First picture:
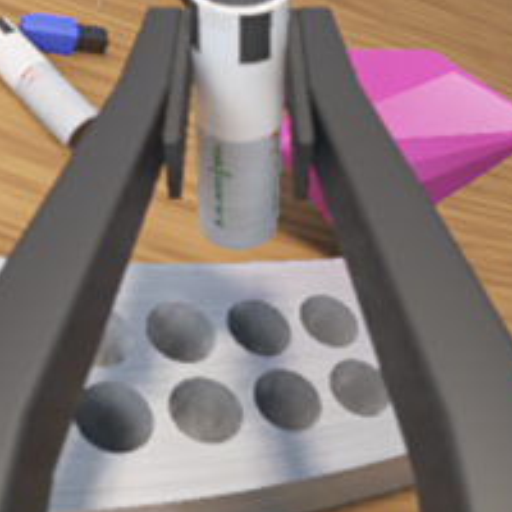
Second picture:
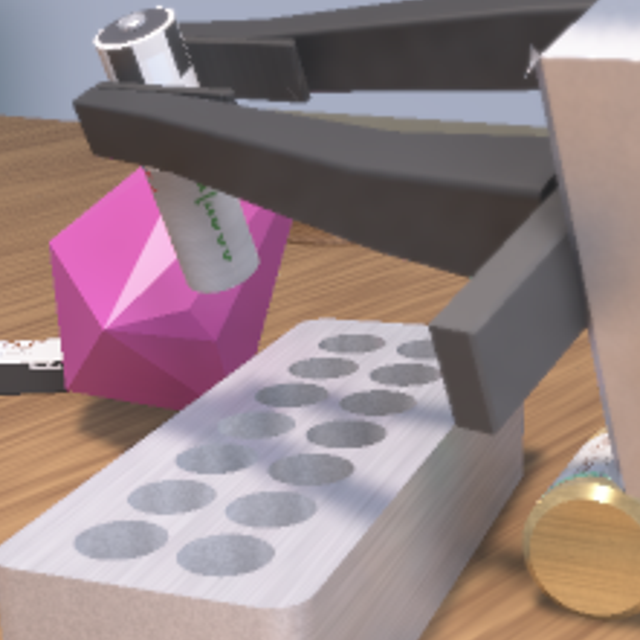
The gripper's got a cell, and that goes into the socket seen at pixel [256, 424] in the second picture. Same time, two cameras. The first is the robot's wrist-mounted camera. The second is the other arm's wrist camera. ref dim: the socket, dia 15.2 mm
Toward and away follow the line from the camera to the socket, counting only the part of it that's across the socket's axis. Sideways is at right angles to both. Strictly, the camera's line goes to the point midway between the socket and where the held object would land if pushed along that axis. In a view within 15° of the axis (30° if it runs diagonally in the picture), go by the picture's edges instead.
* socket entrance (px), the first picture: (181,332)
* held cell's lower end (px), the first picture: (237,222)
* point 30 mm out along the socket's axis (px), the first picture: (237,245)
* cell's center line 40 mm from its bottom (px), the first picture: (239,42)
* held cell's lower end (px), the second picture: (223,272)
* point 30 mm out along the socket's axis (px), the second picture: (248,271)
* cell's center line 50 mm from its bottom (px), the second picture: (133,26)
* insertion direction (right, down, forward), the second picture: [0.06, 0.94, 0.33]
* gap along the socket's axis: 28.9 mm
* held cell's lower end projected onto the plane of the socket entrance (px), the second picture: (231,417)
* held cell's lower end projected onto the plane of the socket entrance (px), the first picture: (184,306)
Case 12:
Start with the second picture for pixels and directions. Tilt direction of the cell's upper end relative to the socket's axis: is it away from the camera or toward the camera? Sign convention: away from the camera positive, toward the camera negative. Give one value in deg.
-16
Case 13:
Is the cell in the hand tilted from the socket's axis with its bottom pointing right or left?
right
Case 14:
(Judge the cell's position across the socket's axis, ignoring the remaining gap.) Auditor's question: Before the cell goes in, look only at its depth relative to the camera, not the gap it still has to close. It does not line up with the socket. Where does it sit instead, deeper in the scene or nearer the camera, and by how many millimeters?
Deeper in the scene, 5.0 mm
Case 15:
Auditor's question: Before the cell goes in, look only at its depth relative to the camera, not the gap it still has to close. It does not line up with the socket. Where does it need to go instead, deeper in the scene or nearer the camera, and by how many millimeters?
Nearer the camera, 5.0 mm
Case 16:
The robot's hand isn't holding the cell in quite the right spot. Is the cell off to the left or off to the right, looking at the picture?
It's off to the left.
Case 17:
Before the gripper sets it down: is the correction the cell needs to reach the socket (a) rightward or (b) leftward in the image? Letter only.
a
